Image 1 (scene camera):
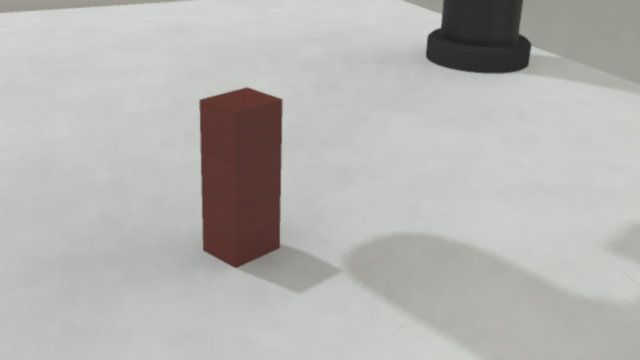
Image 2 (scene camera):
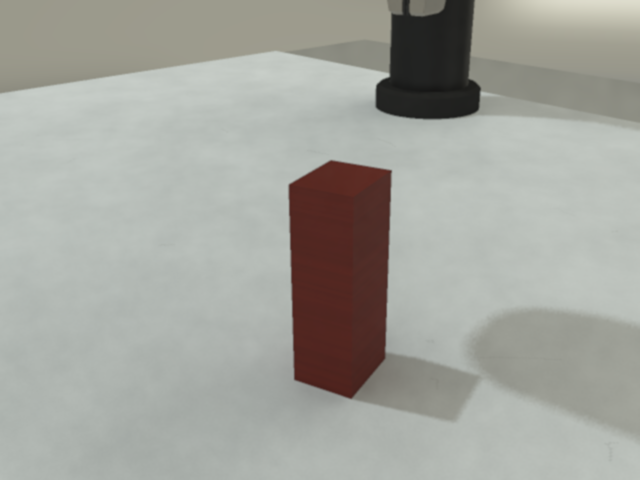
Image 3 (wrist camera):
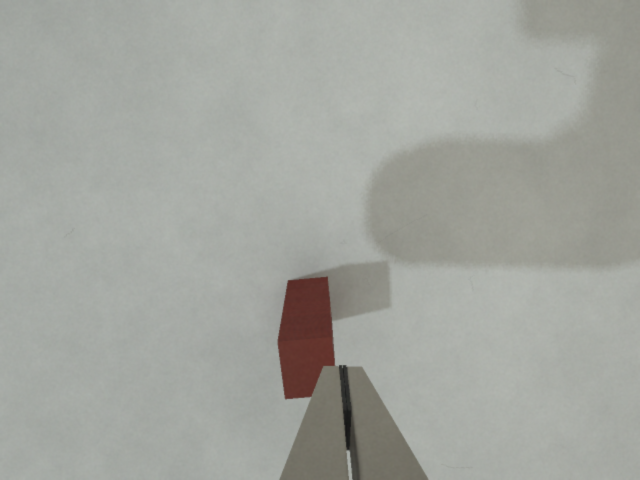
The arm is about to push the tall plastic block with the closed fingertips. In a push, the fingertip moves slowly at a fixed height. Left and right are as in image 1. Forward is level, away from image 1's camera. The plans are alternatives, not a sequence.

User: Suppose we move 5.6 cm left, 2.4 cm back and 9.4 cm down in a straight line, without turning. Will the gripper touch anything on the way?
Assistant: Yes.

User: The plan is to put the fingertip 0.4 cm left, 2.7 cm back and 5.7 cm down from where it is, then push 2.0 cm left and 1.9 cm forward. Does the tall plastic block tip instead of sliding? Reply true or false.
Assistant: true
